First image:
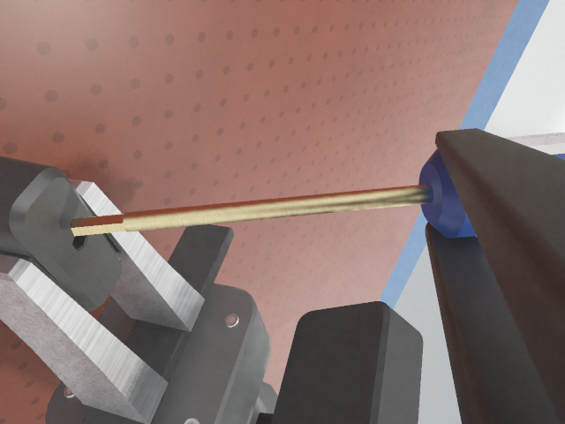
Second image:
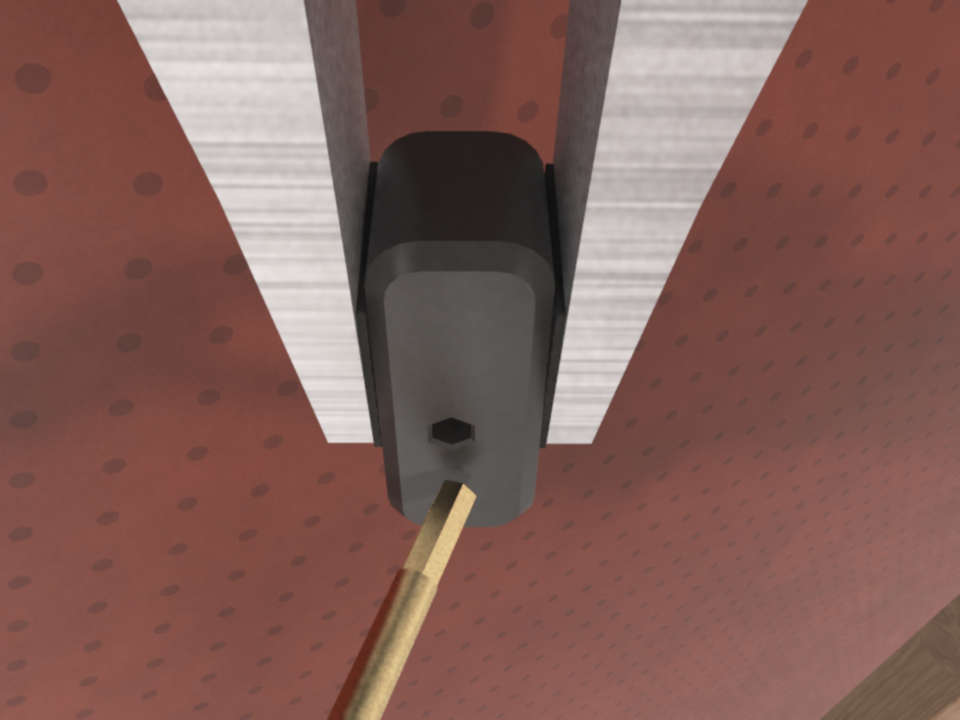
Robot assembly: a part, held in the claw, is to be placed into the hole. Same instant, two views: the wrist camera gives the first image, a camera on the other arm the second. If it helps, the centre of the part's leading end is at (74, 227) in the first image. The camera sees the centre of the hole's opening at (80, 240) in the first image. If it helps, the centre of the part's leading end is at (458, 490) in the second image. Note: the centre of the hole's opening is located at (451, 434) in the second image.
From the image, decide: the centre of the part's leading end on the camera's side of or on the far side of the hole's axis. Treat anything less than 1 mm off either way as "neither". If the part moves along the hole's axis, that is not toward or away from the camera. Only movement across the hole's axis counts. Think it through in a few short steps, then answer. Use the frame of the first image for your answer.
The first image: tip at (74, 227), hole at (80, 240)
The second image: tip at (458, 490), hole at (451, 434)
Let g be the gap along the axis, d the offset away from the first image's camera, and s the offset downward in the first image
s ≈ -2.2 mm
In the first image it looks -1.7 mm out along the axis: 0.81 g + 0.59 d + 0.01 s = -1.7
In the second image it looks 5.3 mm out along the axis: 0.79 g - 0.54 d - 0.29 s = 5.3
Solving: g = 2.0 mm, d = -5.6 mm
So: Camera's side

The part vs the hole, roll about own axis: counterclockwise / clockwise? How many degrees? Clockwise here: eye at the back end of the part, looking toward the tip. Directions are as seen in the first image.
18° clockwise

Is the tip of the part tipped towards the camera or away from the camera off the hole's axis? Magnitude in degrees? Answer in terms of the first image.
9° towards

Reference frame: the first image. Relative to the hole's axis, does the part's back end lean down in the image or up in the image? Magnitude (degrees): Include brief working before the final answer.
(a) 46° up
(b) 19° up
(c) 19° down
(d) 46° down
Tip at (74, 227)
50 mm back along its center line: (333, 202)
If it were straight, that would be at (331, 287)
The difference has a component of 88.2 px up in the image
At about 5.49 px/mm, that's 88.2 / 5.49 = 16.1 mm
Its back end leans asin(16.1 / 50) = 19° that way, so its tip points down in the image
So: b
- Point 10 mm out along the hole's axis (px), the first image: (123, 250)
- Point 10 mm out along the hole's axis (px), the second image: (450, 529)
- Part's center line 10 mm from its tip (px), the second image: (417, 581)
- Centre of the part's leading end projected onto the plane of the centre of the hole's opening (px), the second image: (458, 473)
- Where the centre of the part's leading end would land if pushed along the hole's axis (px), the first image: (65, 225)

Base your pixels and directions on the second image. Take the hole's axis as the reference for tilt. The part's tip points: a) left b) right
b

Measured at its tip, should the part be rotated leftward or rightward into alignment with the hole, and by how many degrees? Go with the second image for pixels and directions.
Leftward, 21°

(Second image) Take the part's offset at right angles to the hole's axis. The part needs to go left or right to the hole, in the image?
Left

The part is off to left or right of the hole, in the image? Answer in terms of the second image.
Right
